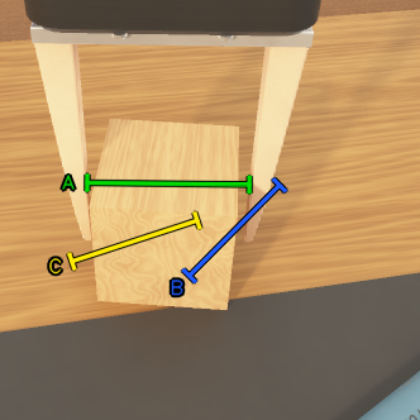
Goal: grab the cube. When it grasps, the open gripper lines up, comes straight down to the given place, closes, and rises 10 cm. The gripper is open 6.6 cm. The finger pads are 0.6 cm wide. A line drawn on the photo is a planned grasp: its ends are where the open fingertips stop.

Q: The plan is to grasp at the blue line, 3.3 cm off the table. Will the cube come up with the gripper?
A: No.
